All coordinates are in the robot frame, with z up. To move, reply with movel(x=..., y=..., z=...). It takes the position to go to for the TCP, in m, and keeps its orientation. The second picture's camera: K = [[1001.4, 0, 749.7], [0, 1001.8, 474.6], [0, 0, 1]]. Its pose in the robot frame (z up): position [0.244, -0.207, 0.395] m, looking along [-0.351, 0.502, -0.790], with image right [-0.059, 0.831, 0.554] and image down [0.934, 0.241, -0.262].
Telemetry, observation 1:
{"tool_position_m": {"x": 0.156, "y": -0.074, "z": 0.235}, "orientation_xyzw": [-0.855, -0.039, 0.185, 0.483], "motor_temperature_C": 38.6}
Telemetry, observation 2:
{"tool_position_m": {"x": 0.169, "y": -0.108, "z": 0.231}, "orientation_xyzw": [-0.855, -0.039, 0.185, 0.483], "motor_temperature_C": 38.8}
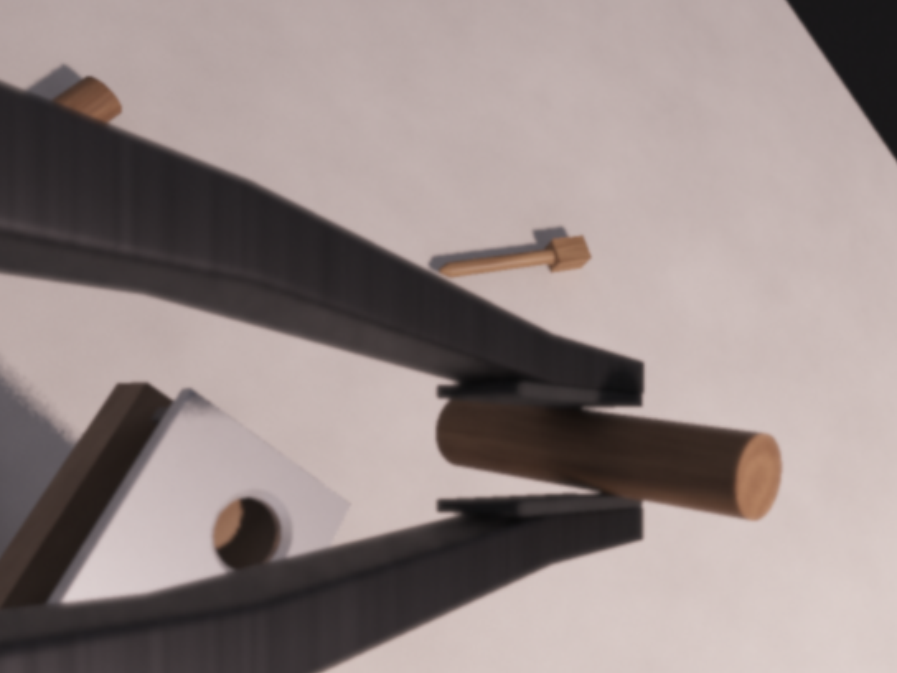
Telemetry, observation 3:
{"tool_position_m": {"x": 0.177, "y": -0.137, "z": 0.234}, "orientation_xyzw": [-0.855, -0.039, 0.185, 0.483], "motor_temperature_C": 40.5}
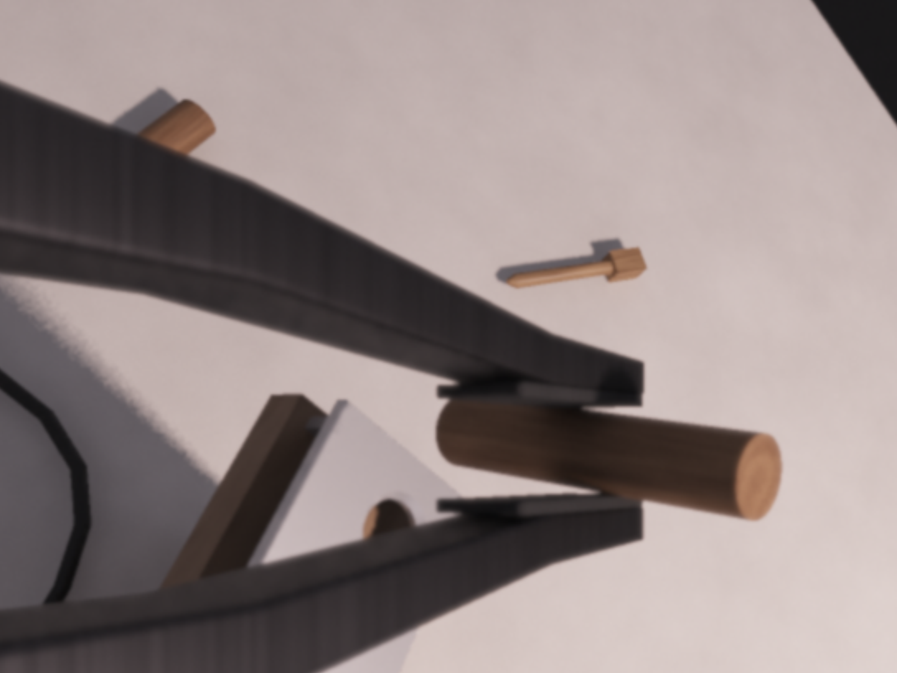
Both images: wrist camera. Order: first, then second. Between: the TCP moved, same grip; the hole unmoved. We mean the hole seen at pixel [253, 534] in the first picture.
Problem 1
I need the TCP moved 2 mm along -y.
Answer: movel(x=0.177, y=-0.139, z=0.234)
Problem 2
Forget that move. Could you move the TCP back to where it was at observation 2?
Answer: movel(x=0.169, y=-0.108, z=0.231)
